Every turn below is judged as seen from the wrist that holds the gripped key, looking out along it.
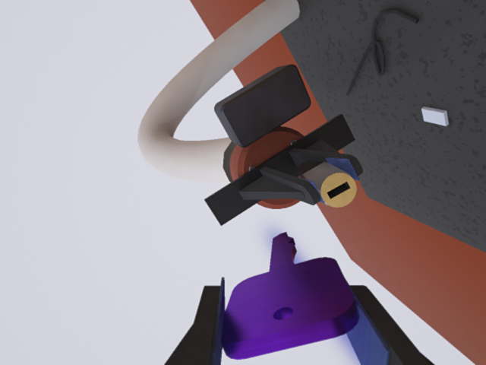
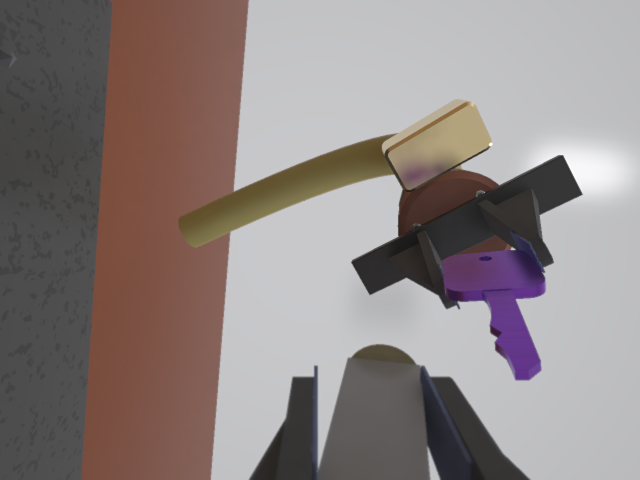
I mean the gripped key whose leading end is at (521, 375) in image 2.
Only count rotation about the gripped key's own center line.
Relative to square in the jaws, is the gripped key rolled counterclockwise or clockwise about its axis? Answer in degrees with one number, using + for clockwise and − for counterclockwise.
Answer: -20
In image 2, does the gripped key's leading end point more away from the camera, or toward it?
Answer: Toward
